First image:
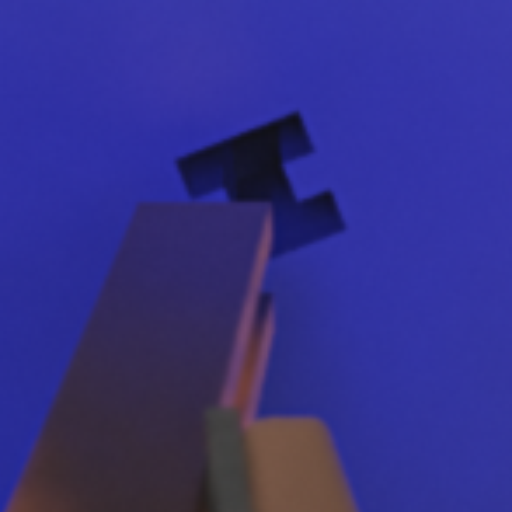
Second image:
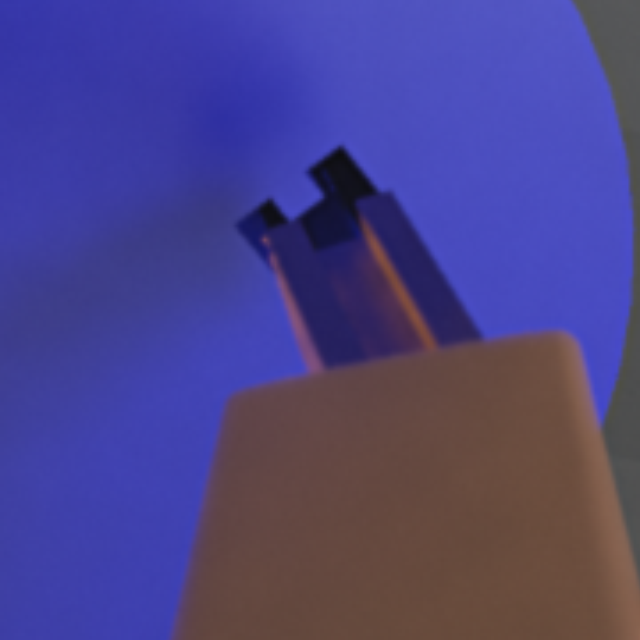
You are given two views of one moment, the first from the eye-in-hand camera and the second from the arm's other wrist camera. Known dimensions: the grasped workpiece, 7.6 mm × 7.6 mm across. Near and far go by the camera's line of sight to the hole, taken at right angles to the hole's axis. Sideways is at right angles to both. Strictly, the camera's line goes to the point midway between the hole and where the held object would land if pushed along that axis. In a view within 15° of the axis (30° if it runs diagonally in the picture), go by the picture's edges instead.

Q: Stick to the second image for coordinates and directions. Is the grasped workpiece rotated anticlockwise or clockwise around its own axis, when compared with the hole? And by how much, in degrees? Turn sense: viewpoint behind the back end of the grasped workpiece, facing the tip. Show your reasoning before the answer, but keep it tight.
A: Across its tip, its midline runs from [280, 290] to [407, 248]
Matched to the hole, that would run from [291, 309] to [397, 228]
So it's rolled about 20° clockwise
Answer: clockwise, 20°

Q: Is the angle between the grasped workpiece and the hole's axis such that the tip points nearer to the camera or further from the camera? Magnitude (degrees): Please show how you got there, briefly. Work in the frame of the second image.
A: If it were straight, the grasped workpiece would be seen about 30° from end-on
It's seen about 23° from end-on
Its back end leans 30 - 23 = 7° nearer to the camera, so its tip points further from the camera
Answer: further, 7°

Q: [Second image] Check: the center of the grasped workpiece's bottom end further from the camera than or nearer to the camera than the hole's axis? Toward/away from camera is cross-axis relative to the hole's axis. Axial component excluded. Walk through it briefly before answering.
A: The second image: tip at [344, 269], hole at [325, 230]
The first image: tip at [206, 264], hole at [260, 194]
Let g be the gap along the axis, d the offset away from the second image's camera, and s the offset to the right in the second image
s ≈ -0.1 mm
In the second image it looks 2.4 mm out along the axis: 0.48 g + 0.88 d = 2.4
In the first image it looks -3.6 mm across the axis (right is positive): 1.0 d - 0.08 s = -3.6
Solving: g = 11.6 mm, d = -3.6 mm
Answer: nearer

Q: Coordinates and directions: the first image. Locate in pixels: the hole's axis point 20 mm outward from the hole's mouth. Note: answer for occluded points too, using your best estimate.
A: [274, 295]

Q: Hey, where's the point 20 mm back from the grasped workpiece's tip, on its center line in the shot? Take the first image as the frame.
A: [165, 395]

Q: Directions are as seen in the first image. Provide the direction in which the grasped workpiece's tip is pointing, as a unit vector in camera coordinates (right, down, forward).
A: [0.15, -0.30, 0.94]

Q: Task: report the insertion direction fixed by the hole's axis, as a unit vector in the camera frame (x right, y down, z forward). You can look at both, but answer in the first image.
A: [0.04, -0.28, 0.96]

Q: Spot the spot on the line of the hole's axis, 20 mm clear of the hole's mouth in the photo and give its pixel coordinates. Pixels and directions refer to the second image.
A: [407, 386]

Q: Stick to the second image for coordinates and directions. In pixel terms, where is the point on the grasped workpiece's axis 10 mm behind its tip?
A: [378, 334]

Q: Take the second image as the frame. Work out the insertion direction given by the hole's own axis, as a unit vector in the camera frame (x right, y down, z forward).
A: [-0.26, -0.40, 0.88]

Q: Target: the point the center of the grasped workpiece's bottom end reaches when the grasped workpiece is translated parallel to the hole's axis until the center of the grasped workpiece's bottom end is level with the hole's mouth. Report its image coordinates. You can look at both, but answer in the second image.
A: [300, 185]

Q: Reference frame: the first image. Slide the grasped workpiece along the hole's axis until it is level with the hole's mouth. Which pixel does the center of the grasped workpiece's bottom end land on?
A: [204, 207]

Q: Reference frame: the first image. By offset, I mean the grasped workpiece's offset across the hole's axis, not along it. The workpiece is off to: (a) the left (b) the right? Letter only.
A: a

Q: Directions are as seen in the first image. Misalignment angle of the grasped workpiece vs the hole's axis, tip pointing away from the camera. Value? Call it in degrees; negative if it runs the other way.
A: -1
